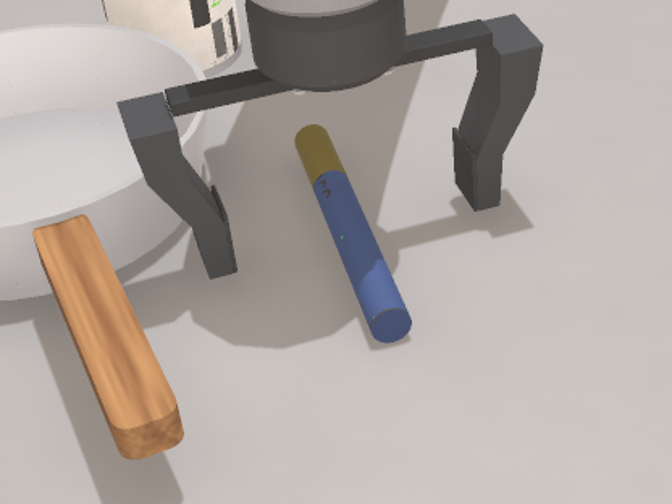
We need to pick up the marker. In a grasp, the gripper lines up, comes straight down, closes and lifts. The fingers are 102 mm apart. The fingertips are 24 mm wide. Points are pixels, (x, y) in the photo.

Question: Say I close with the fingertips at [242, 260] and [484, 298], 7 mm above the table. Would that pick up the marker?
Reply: Yes
